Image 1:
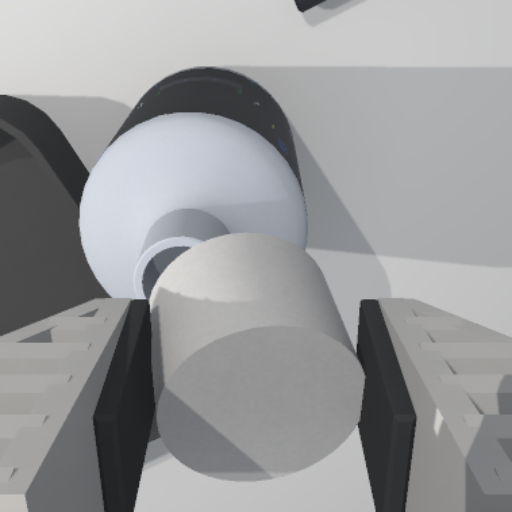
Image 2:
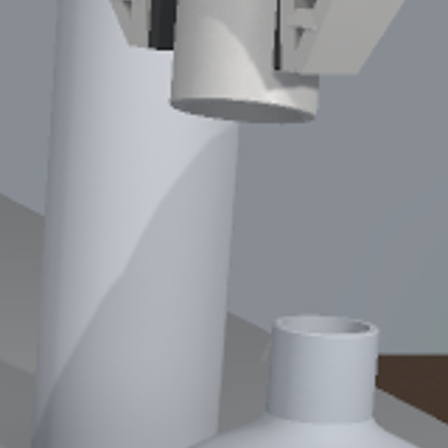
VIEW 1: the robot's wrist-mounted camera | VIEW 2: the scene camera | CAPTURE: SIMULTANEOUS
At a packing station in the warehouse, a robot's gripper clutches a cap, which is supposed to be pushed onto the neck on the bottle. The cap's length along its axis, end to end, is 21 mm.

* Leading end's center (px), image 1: (239, 311)
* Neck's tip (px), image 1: (183, 284)
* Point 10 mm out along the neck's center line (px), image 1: (178, 305)
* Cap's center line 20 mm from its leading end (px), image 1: (262, 403)
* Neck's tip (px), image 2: (326, 325)
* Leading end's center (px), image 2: (243, 112)
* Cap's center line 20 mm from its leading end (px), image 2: (251, 11)
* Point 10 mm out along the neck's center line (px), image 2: (330, 276)
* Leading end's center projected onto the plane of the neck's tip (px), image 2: (228, 321)
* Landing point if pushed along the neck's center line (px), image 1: (243, 218)
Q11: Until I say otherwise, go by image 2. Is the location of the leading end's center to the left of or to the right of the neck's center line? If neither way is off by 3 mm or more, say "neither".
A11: Left
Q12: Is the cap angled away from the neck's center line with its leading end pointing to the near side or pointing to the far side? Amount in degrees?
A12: Near side, 14 deg
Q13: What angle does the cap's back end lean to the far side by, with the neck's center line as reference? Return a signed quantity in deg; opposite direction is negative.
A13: 14
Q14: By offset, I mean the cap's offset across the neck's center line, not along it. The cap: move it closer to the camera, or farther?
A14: Farther
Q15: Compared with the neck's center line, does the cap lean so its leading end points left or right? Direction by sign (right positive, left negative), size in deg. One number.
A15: 0
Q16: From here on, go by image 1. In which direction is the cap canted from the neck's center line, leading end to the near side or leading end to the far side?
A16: Near side
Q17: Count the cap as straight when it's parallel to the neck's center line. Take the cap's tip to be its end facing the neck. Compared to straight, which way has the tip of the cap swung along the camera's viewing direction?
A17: Toward the camera
